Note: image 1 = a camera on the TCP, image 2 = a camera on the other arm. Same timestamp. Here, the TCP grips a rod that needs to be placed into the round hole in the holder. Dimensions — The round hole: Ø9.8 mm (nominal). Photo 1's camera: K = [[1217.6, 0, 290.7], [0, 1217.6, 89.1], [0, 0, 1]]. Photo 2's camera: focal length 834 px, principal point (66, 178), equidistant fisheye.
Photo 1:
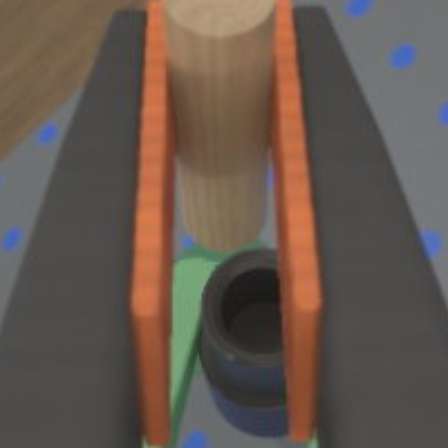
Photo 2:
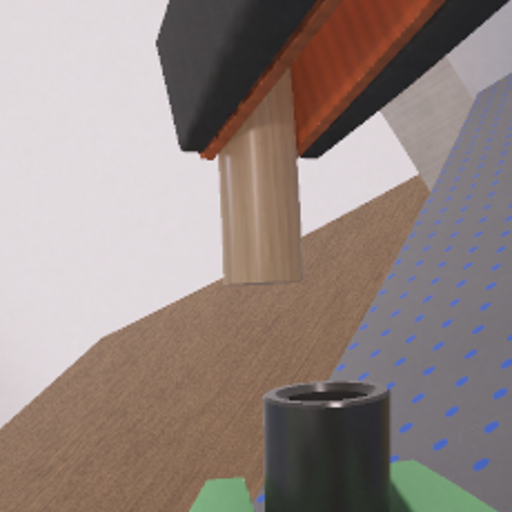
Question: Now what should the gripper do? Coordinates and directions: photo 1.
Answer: Tilt the rod's back end 3.4° left and 3.4° to the near side, pivoting on its tip. Shift the rod 2.6 mm right and 7.4 mm to the near side. Then push it straight in.
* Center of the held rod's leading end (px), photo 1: (224, 212)
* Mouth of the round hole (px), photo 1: (261, 305)
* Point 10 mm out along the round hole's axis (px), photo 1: (258, 278)
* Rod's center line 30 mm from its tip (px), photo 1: (221, 69)
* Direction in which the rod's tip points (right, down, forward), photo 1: [-0.04, 0.51, 0.86]
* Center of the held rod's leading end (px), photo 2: (263, 283)
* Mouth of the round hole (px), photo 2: (326, 391)
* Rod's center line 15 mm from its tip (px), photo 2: (257, 155)
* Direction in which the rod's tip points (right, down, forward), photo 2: [0.02, 0.99, -0.17]
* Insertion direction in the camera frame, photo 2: [0.05, 0.99, -0.09]
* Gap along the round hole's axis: 12.2 mm
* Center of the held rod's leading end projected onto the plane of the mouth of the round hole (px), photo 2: (267, 388)
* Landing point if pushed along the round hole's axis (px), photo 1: (231, 249)
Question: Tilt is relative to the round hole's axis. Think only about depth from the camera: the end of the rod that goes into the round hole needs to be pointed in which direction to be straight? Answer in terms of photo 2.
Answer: Away from the camera
